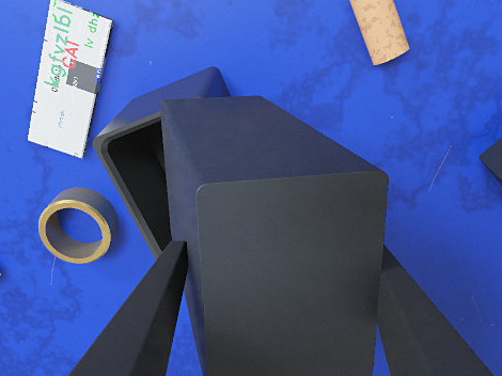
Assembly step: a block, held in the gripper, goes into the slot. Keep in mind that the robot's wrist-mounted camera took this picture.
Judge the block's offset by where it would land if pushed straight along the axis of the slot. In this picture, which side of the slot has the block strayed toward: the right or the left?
It has strayed toward the right.
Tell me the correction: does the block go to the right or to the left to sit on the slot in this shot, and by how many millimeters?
To the left, 9.0 millimeters
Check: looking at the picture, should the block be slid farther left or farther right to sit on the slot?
Farther left
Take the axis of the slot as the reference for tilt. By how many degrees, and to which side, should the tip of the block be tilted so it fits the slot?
11° to the right
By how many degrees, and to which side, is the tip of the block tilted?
11° to the left
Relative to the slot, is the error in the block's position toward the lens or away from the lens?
Toward the lens
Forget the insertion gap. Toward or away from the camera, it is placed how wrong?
Too much toward the camera
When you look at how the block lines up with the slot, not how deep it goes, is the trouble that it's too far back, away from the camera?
No
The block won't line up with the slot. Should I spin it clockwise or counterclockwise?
Spin it 21° counterclockwise.
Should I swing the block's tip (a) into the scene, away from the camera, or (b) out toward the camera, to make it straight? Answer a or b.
b
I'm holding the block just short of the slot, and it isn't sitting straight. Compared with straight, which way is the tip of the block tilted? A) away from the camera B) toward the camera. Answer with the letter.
A
